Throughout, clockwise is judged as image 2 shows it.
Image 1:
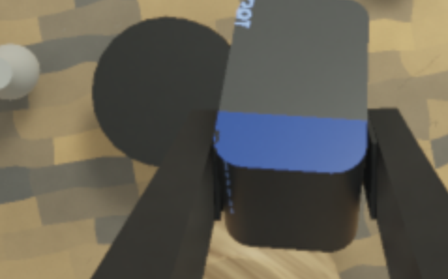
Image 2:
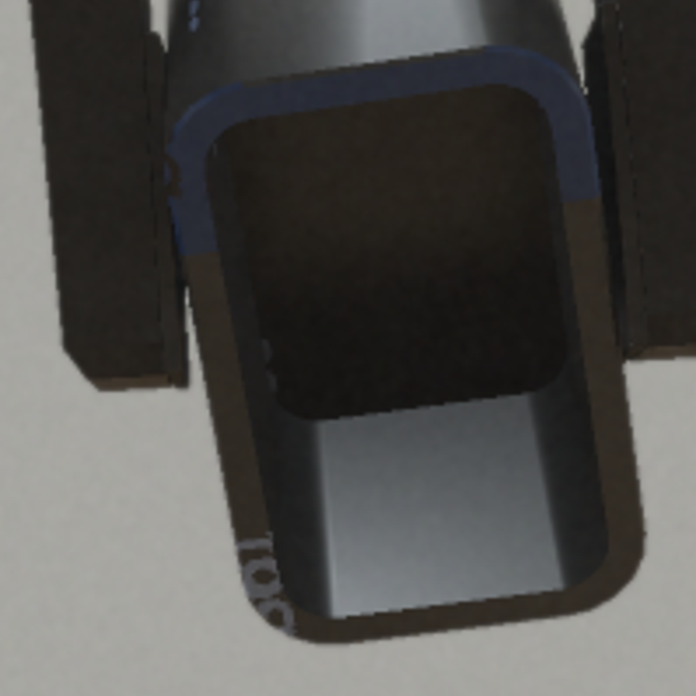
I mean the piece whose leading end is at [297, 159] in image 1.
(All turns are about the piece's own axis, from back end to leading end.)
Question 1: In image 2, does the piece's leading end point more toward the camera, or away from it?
Toward
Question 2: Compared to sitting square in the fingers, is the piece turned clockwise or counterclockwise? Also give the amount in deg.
Counterclockwise, 5°
